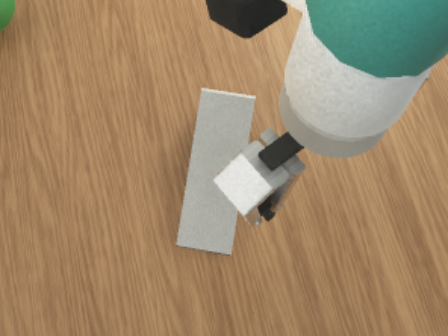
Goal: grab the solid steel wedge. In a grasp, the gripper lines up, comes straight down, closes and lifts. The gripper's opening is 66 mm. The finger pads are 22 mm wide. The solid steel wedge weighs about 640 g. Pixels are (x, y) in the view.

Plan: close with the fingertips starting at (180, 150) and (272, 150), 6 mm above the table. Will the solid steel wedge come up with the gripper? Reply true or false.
true
